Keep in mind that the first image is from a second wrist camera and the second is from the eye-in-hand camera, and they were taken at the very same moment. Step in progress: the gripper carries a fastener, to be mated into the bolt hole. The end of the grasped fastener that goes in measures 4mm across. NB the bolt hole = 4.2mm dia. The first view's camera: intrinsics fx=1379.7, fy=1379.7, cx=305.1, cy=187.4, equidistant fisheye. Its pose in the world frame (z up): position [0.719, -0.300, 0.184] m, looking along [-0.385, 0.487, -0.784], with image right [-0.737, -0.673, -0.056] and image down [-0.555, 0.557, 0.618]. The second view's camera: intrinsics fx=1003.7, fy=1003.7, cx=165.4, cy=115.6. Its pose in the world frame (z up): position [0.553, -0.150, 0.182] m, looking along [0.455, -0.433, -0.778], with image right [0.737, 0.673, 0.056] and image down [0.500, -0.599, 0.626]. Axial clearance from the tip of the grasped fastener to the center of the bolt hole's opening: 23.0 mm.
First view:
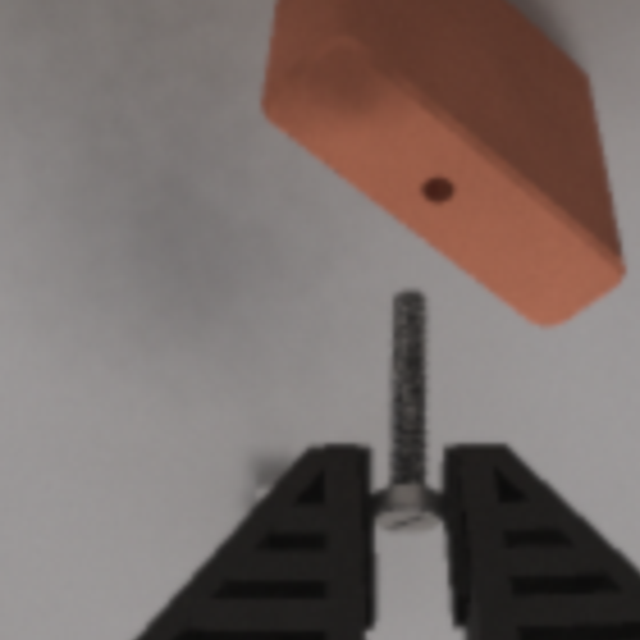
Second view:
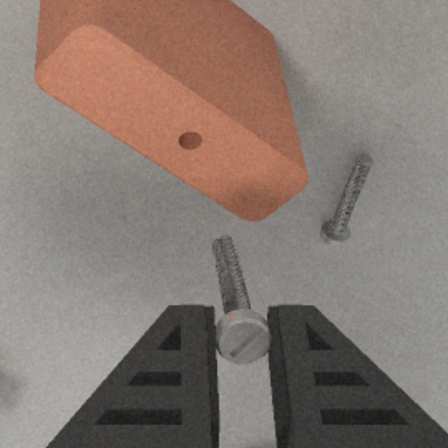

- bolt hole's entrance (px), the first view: (438, 190)
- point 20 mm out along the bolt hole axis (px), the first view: (441, 297)
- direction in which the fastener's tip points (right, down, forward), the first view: [0.05, -0.82, 0.57]
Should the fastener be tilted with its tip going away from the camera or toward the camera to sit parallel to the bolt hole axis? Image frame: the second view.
toward
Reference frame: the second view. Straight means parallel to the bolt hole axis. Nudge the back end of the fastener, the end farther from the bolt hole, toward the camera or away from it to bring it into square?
Away from it
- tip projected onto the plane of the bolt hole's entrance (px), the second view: (211, 151)
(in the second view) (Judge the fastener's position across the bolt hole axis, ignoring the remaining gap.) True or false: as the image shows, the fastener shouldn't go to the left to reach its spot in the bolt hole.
False
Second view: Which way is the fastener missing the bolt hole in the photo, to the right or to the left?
It's missing it to the right.
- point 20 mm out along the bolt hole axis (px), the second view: (199, 220)
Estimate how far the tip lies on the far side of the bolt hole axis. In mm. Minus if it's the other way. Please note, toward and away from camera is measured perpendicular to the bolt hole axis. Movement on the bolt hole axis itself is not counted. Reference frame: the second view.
+3.1
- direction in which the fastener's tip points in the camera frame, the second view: [-0.05, -0.38, 0.93]
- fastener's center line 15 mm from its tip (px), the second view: (234, 295)
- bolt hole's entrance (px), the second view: (190, 140)
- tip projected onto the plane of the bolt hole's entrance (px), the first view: (409, 172)
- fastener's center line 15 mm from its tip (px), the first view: (408, 417)
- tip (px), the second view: (224, 244)
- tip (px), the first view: (409, 297)
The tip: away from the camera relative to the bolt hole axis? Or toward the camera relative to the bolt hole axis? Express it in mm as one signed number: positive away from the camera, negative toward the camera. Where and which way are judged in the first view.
-2.9
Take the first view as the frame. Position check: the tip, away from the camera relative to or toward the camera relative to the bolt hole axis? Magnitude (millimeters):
toward, 2.9 mm
